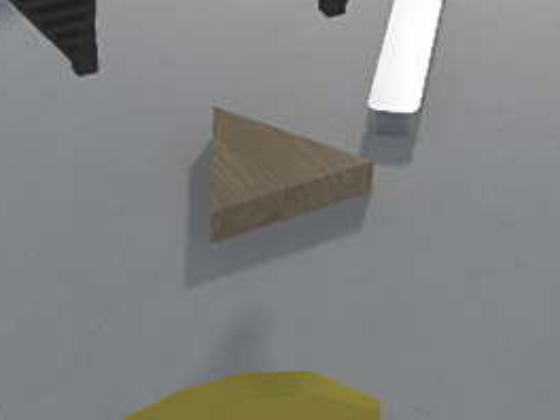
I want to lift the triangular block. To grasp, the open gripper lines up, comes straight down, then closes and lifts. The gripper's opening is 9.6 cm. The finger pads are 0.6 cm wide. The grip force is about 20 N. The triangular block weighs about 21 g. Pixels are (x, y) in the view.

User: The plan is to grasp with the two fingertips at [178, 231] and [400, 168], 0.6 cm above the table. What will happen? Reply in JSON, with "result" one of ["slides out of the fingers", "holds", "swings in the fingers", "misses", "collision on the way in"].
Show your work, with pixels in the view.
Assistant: Way in: clear.
The fingers overlap it by 0.9 cm from their tips.
Width at the pads: 7.0 cm
Once gripped, the pads press on it about 10° from head-on.
Weight: about 21 g
Center of mass: [265, 173], 2.2 cm horizontally from the middle of where it's gripped
The pads can hold that.
Answer: {"result": "holds"}
